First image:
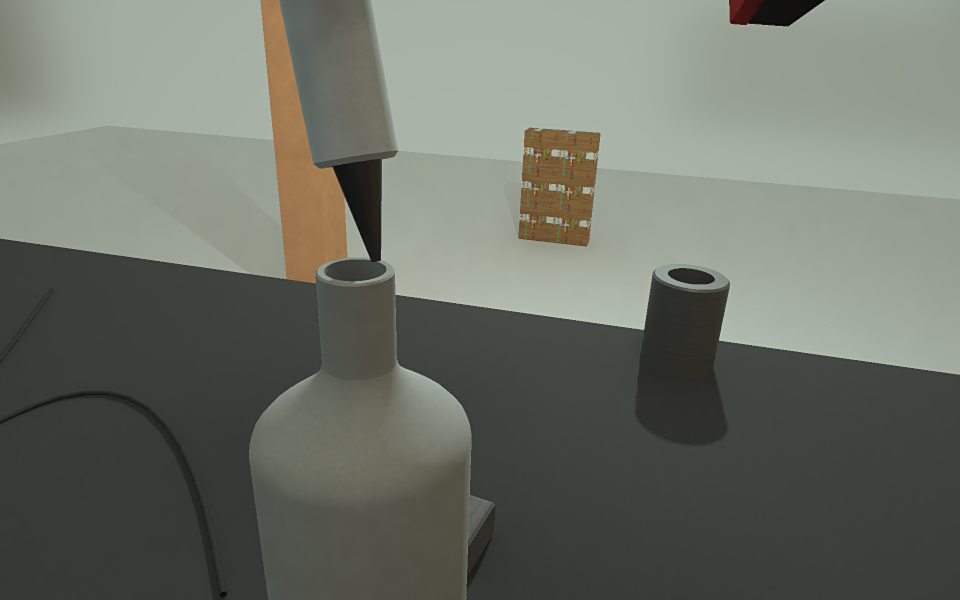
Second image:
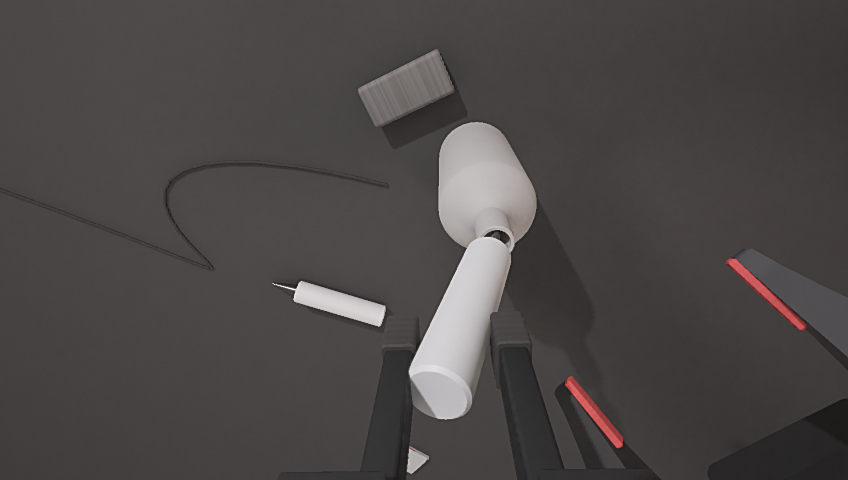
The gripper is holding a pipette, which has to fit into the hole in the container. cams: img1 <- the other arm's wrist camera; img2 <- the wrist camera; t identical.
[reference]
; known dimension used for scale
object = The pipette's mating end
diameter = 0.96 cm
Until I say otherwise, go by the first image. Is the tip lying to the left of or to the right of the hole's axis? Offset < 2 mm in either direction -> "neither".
right

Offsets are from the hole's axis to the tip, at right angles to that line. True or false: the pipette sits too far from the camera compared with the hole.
True

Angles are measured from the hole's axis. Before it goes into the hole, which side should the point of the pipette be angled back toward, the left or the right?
It should be angled back toward the left.

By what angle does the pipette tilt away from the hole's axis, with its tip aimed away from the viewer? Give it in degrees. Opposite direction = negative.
-13.0

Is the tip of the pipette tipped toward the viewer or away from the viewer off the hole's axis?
toward

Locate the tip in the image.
x=376, y=261

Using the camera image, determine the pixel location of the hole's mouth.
x=355, y=269

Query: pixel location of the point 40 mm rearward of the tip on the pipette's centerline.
x=335, y=49

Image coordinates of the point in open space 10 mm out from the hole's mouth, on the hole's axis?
x=353, y=220

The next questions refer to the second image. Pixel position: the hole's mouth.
x=496, y=243

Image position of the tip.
x=497, y=233

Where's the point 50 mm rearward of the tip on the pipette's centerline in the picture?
x=470, y=303

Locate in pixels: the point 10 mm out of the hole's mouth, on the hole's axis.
x=499, y=255

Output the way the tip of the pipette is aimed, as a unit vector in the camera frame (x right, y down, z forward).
[0.30, -0.44, 0.85]

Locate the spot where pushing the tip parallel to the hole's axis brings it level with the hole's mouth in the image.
x=496, y=232

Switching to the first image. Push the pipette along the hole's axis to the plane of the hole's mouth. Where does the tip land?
x=376, y=264
